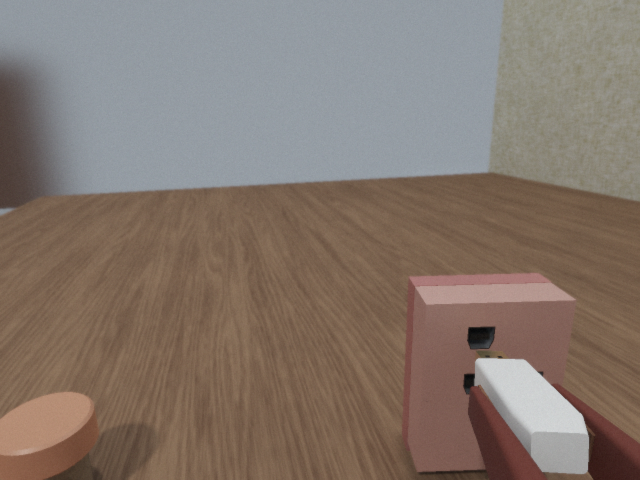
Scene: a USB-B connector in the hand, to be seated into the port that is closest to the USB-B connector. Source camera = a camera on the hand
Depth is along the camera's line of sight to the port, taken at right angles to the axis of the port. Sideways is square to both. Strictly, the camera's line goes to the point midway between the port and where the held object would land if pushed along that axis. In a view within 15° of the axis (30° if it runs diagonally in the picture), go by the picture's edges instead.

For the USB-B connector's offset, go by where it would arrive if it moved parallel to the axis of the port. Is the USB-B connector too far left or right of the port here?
left

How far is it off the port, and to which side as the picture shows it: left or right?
3 mm to the left

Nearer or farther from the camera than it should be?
farther

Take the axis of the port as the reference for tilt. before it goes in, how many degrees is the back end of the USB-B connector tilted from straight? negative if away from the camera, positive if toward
+14.3°

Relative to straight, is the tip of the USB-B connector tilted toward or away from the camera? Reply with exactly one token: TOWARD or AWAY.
AWAY

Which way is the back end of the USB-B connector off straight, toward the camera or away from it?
Toward the camera, by 14.3°.
